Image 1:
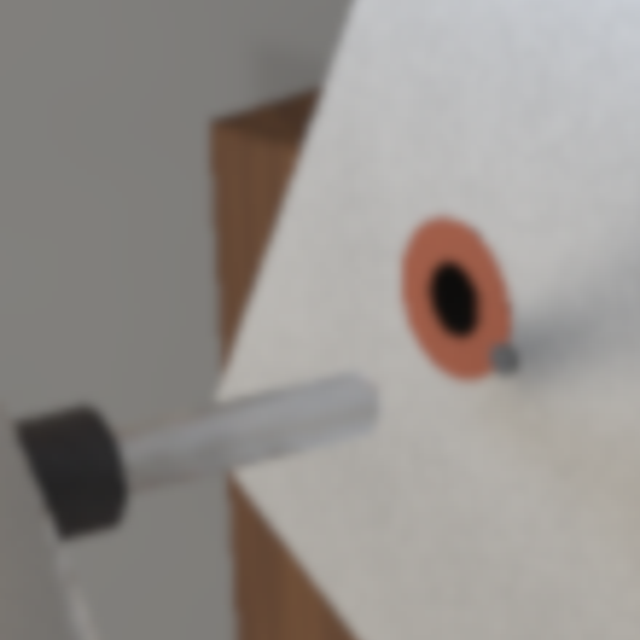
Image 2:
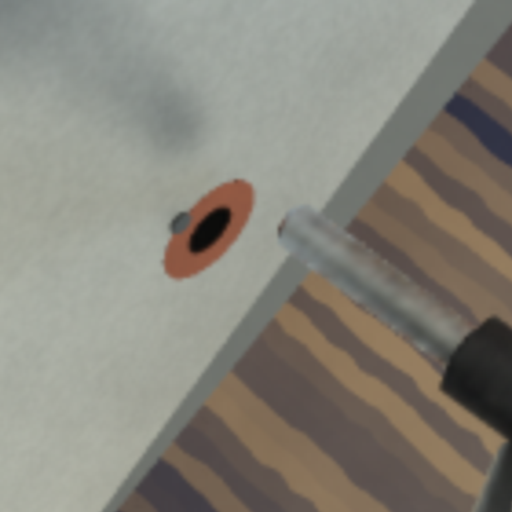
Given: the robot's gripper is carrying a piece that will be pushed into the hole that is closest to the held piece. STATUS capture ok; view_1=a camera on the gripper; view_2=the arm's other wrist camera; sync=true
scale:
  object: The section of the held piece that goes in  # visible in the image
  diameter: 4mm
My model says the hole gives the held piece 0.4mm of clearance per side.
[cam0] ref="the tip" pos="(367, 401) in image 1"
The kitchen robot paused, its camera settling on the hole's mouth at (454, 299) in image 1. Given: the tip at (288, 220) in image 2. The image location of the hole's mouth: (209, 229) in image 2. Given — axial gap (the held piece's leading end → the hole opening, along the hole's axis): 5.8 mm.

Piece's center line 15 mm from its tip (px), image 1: (143, 455)
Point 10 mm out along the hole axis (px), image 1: (318, 338)
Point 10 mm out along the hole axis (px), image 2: (298, 305)
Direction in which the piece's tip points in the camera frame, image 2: [-0.80, -0.59, 0.11]
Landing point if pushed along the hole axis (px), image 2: (236, 176)
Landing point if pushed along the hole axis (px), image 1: (444, 378)

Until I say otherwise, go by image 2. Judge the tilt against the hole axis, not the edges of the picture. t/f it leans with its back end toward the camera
false

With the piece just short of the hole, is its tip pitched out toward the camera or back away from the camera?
Out toward the camera

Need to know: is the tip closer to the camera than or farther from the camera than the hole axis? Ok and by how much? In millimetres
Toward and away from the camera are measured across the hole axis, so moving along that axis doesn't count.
3 mm closer

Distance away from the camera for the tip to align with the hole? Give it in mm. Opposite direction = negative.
+3

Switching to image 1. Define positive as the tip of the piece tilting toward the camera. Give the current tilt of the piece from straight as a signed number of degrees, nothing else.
5

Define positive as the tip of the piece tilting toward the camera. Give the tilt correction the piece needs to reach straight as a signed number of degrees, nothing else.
-5
